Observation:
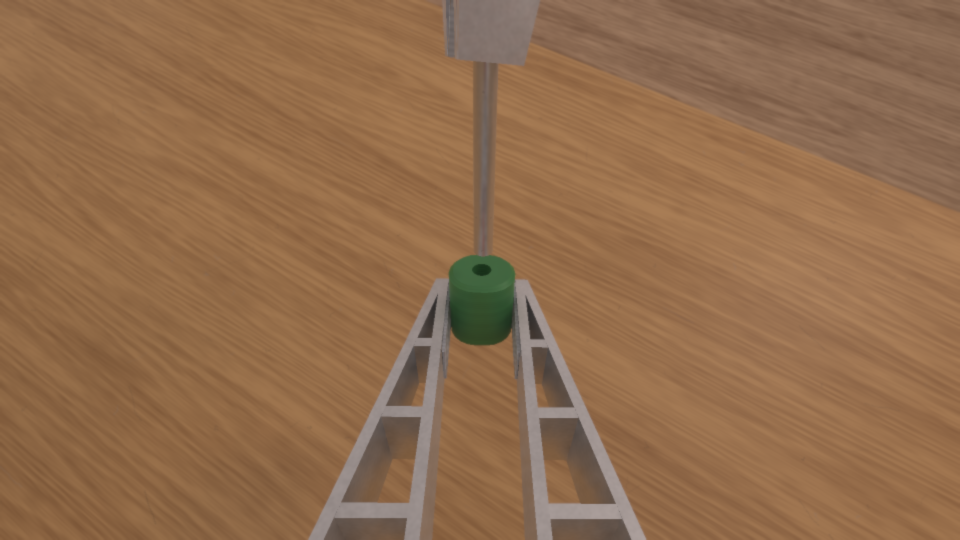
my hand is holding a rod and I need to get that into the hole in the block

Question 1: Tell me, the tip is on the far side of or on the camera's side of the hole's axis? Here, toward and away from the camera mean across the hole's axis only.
camera's side
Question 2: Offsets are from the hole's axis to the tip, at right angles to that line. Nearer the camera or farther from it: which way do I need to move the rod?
Farther from it.
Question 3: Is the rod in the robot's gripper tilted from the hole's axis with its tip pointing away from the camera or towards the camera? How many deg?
0.0°
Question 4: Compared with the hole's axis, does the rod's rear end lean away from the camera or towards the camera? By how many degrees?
0.0°
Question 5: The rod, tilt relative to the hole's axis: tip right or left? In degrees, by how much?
0.0°
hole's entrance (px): (481,269)
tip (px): (483,250)
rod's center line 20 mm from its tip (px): (484,176)
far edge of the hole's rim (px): (481,263)
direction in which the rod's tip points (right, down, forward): [-0.02, 0.78, 0.62]
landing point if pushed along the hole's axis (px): (482,275)
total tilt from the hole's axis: 0.0°
